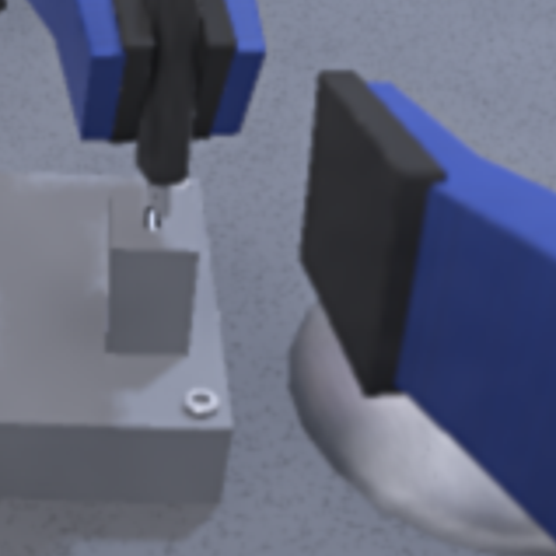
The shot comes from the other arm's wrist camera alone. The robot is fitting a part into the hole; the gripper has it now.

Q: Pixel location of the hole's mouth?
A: [152, 217]
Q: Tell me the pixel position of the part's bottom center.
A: [158, 207]
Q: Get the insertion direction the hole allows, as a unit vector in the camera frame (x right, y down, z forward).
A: [0.00, 0.88, 0.48]
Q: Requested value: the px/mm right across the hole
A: 5.3
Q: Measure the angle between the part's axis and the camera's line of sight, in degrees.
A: 59.9
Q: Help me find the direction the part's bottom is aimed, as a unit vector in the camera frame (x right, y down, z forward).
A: [0.00, 0.88, 0.47]
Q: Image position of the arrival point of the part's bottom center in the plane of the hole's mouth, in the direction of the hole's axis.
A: [155, 249]
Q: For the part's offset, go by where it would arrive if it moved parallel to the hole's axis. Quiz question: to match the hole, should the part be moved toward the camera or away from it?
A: Away from it
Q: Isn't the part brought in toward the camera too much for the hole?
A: Yes
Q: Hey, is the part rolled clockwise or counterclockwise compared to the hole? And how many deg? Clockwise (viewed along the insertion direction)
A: Unclear from this view: somewhere between 8.0° clockwise and 27.0° counterclockwise. I'd look again from closer, or from another side.
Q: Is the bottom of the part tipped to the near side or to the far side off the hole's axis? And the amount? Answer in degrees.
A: 0.9° to the near side
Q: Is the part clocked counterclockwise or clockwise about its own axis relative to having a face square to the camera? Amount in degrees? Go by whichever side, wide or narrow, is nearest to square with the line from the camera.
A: Unclear from this view: probably between 7.0° counterclockwise and 42.0° counterclockwise. I'd look again from closer, or from another side.
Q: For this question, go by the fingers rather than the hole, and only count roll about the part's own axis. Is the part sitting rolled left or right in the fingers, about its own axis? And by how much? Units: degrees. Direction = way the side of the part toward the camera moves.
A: Hard to tell from this view: somewhere between 21.0° left and 14.0° right. I'd look again from closer, or from another side.
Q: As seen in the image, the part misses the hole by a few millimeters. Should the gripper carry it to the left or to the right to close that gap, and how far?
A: To the left, 1 mm
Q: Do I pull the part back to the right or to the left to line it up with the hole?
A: left
